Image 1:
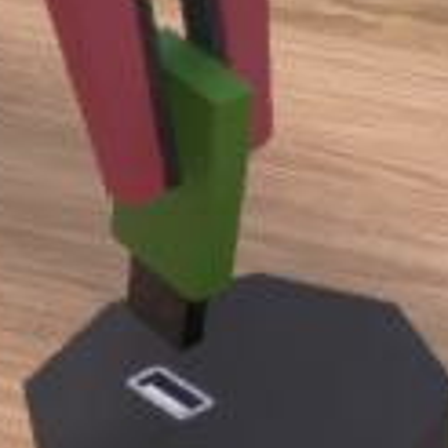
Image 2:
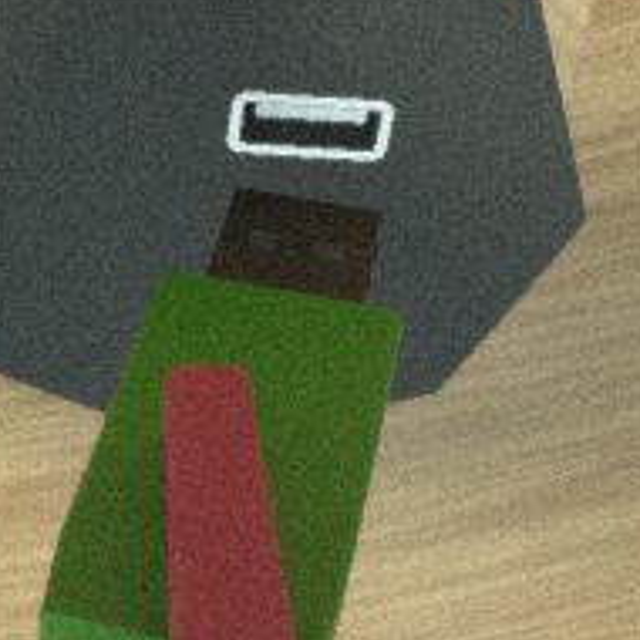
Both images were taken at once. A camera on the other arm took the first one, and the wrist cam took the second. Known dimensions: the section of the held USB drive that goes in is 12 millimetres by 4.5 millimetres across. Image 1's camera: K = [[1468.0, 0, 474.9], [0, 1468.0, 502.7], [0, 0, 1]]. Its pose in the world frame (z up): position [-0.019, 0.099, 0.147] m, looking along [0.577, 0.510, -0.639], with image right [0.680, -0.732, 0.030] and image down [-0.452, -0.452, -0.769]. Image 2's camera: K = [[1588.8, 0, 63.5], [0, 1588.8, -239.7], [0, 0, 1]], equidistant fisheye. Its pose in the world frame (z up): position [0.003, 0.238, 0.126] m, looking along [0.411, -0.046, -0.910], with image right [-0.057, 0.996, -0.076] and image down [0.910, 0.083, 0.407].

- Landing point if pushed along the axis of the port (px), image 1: x=172, y=395
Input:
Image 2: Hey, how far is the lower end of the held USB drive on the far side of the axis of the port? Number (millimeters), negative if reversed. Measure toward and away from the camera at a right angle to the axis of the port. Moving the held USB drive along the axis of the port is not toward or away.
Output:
-0.4
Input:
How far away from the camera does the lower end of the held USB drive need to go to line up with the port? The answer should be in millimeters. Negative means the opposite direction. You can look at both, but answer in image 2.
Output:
0.4
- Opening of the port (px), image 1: x=170, y=392
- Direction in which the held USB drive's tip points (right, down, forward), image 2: [0.30, -0.43, 0.85]
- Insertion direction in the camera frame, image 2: [0.08, -0.41, 0.91]
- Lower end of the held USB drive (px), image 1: x=164, y=325
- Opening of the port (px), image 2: x=310, y=126
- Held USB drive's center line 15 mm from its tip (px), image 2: x=270, y=349
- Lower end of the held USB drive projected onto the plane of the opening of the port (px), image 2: x=300, y=124
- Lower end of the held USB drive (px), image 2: x=307, y=217
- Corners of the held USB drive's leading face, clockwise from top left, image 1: x=125, y=308, x=148, y=297, x=203, y=342, x=180, y=354
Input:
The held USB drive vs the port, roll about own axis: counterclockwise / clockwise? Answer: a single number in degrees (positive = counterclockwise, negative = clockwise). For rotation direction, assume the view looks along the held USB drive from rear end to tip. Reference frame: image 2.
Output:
3
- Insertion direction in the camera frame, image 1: [-0.03, 0.77, 0.64]
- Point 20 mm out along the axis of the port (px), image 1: x=155, y=278
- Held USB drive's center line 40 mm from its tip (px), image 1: x=188, y=88
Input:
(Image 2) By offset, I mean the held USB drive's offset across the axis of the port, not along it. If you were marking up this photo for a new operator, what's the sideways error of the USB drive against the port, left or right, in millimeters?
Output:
Left, 0.9 mm
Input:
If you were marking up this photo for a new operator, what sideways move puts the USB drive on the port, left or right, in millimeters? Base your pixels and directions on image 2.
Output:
Right, 0.9 mm
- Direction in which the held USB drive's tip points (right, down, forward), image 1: [-0.23, 0.67, 0.70]
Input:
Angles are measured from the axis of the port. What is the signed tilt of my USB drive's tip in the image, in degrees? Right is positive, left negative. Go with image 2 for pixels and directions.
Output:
13°
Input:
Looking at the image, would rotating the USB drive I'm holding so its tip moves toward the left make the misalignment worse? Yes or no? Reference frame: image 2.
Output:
No
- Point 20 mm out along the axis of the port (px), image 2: x=323, y=282
